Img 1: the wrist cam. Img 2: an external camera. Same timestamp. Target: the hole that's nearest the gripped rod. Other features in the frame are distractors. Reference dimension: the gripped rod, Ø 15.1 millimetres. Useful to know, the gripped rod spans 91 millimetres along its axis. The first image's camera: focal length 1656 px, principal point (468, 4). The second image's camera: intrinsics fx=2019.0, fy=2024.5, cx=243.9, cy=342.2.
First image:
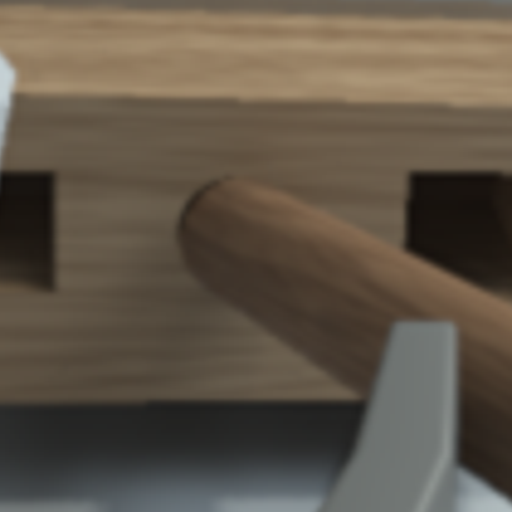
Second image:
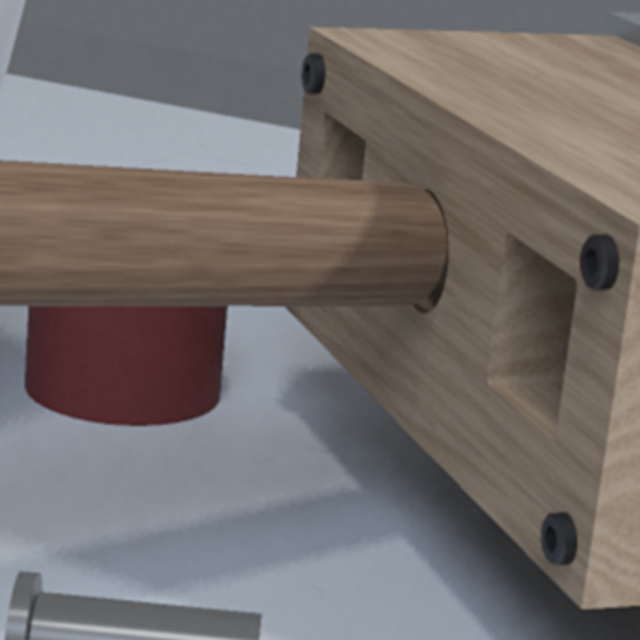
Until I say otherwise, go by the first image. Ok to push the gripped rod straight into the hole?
Not yet. Swing the gripped rod's back end 21° to the left and 7° further from the camera, pivoting on its tip. Shift the gripped rod 0.8 mm further from the camera. Then slide it straight in.
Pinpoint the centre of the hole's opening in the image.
(235, 234)
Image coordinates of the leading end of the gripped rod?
(237, 236)
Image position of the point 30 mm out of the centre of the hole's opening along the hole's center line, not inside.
(235, 330)
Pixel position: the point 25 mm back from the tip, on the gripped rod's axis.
(315, 282)
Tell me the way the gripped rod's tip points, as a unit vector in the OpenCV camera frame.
[-0.48, -0.09, 0.87]
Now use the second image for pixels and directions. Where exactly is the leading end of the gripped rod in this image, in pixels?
(402, 245)
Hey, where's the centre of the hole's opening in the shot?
(423, 251)
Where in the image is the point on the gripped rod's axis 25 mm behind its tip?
(245, 240)
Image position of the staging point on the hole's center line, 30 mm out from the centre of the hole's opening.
(189, 253)
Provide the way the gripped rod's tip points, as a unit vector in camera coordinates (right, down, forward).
[0.77, -0.01, 0.64]
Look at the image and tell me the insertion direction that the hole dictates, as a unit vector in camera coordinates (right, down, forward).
[0.95, -0.02, 0.31]
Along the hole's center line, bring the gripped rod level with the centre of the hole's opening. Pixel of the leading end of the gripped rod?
(425, 245)
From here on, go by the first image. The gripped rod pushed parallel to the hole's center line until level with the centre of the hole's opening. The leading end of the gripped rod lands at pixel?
(237, 228)
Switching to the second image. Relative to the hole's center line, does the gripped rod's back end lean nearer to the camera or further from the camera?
Nearer
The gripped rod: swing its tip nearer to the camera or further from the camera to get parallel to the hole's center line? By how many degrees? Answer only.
22° nearer
